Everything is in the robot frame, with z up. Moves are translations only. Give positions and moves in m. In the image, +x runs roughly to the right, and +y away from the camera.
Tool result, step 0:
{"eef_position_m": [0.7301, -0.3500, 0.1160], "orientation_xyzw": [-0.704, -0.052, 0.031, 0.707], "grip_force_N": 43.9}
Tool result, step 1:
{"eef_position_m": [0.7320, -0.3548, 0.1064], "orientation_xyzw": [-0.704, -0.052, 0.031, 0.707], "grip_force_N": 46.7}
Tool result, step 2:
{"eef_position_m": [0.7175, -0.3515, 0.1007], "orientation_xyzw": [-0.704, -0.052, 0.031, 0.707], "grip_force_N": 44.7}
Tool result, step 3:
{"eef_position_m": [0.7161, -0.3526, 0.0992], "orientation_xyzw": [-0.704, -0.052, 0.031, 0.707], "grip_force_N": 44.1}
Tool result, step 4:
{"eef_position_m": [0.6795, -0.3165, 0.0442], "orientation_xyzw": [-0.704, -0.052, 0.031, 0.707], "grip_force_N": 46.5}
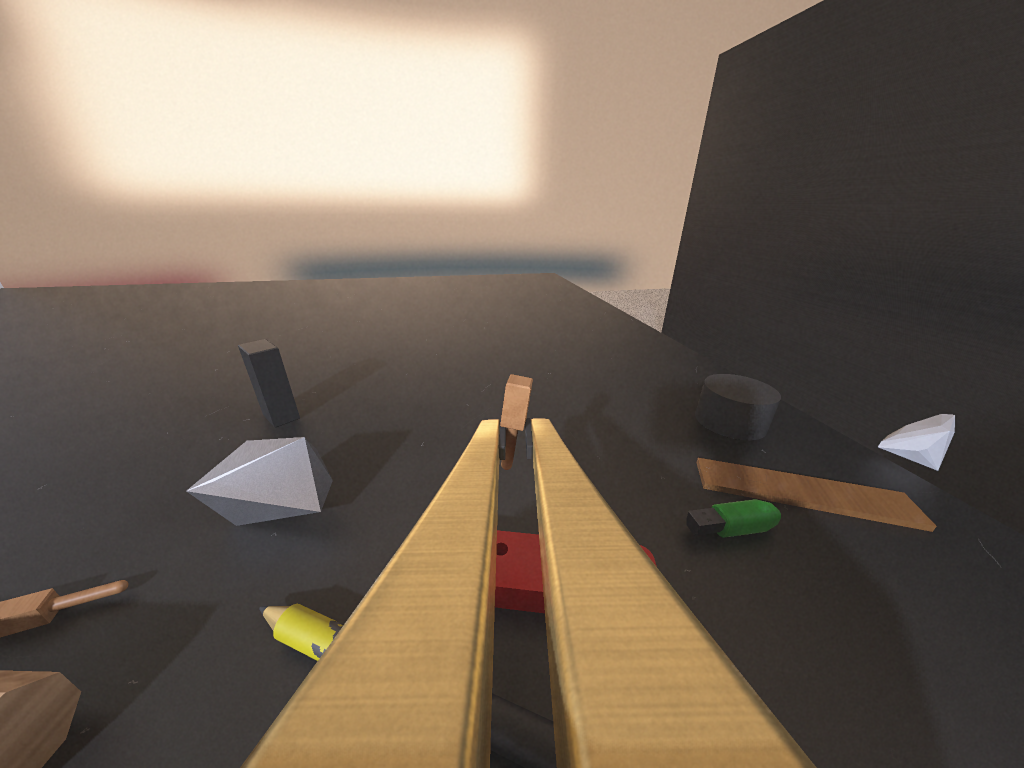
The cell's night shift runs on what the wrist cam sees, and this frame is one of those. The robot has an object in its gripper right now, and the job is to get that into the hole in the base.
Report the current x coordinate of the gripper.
0.6795 m

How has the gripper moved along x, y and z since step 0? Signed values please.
[-0.0506, 0.0335, -0.0718]

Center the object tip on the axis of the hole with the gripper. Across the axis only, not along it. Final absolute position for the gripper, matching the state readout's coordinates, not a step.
[0.6790, -0.3277, 0.0442]
